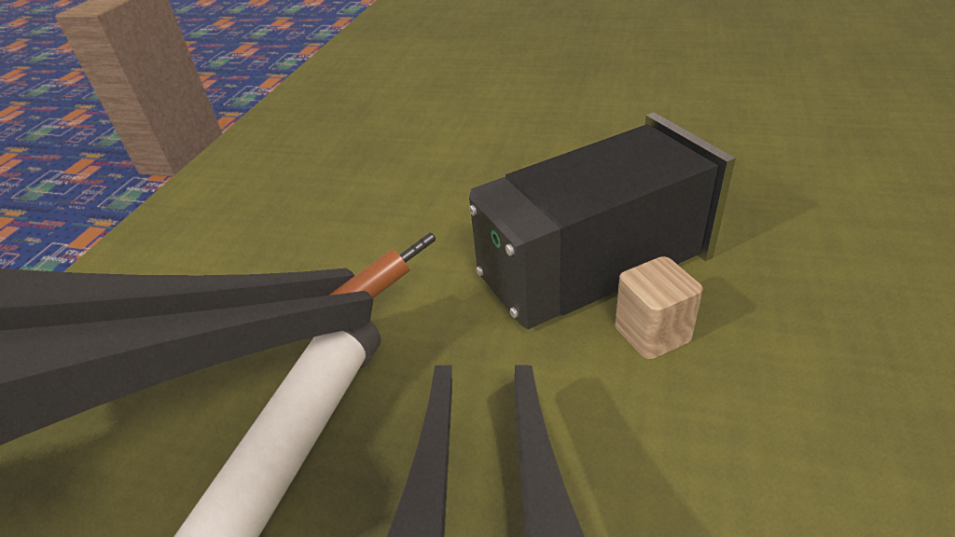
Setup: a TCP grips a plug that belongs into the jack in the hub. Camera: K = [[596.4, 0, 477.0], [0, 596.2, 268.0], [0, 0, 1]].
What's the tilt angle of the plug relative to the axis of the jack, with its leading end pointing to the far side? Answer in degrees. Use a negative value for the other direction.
-5
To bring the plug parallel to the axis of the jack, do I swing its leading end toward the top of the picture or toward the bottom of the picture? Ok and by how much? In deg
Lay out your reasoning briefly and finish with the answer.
Leading end at (433, 235)
30 mm back along its center line: (363, 287)
If it were straight, that would be at (351, 266)
The difference has a component of 23.9 px toward the bottom of the picture
At about 2.98 px/mm, that's 23.9 / 2.98 = 8.0 mm
Its back end leans asin(8.0 / 30) = 15° that way, so its leading end points toward the top of the picture
Answer: Down, 15°
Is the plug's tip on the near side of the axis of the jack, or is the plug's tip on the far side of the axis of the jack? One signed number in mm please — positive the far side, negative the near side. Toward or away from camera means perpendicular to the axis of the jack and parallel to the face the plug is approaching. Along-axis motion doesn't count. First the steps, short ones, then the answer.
Leading end at (433, 235), jack at (495, 239)
Gap along the axis ≈ 19.6 mm
Pushed straight in, it lands at (483, 217)
Its miss has a component of 3.8 px to the far side
Scale that way ≈ 0.95 px/mm
Offset = 3.8 / 0.95 = 4.0 mm
Answer: 4.0
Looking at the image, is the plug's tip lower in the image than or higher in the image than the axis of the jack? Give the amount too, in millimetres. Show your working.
Leading end at (433, 235), jack at (495, 239)
Gap along the axis ≈ 19.6 mm
Pushed straight in, it lands at (483, 217)
Its miss has a component of 25.0 px toward the top of the picture
Scale that way ≈ 2.82 px/mm
Offset = 25.0 / 2.82 = 8.9 mm
Answer: Higher, 8.9 mm
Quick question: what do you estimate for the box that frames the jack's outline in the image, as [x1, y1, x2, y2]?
[493, 233, 498, 244]
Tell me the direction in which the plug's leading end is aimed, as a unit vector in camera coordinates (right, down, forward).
[0.78, -0.60, 0.19]
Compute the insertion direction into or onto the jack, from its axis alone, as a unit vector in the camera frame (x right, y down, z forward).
[0.89, -0.36, 0.30]
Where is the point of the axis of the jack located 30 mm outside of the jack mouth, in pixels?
(417, 269)
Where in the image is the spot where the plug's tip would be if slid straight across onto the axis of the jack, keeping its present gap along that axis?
(445, 258)
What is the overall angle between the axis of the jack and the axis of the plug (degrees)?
16°
